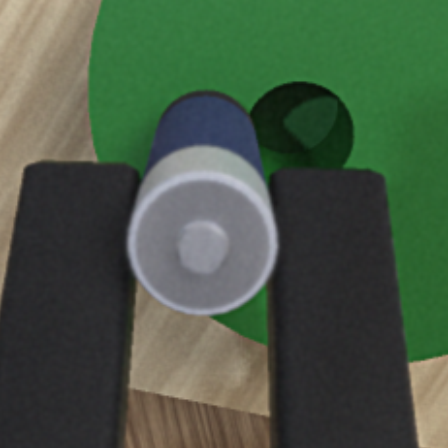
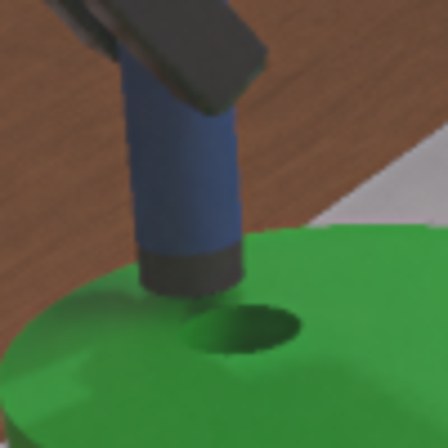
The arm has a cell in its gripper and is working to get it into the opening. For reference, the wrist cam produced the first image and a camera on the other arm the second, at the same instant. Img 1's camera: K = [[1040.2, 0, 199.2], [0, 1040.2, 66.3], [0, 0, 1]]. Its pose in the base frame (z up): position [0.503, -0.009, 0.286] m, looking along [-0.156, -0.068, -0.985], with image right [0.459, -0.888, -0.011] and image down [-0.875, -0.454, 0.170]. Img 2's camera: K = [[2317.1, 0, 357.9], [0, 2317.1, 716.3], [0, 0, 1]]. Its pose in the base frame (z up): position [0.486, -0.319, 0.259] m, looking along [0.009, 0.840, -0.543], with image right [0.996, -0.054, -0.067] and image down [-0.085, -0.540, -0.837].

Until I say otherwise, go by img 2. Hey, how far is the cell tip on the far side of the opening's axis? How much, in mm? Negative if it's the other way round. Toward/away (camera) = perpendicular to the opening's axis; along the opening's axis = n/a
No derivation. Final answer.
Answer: 12.4
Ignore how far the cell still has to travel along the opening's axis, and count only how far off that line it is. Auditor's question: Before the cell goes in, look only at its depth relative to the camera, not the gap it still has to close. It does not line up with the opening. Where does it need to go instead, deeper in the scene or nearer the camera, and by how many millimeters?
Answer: Nearer the camera, 12.4 mm
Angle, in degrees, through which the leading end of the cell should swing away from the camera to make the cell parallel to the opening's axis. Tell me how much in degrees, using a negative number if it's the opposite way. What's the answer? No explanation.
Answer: 1
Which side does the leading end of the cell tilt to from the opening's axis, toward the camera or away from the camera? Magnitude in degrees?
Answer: toward, 1 degree
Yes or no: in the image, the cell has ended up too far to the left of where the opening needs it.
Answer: Yes
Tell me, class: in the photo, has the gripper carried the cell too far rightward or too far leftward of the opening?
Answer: It has carried it too far leftward.
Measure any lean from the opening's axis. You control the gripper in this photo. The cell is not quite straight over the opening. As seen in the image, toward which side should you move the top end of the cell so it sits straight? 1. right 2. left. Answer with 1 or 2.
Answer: 2
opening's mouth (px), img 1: (299,135)
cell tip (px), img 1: (205,138)
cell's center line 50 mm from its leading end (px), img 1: (202,245)
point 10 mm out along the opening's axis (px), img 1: (305,152)
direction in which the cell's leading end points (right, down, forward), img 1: [0.01, -0.14, 0.99]
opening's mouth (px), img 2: (240,329)
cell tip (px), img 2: (192,279)
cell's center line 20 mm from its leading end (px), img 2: (181,133)
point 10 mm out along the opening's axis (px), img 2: (233,257)
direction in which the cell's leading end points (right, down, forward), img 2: [0.04, 0.85, 0.53]
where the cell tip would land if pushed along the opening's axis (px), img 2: (194,297)
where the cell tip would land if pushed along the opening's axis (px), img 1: (205,134)
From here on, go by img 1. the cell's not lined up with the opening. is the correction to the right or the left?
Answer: to the right
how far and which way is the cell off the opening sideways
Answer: 13.6 mm left
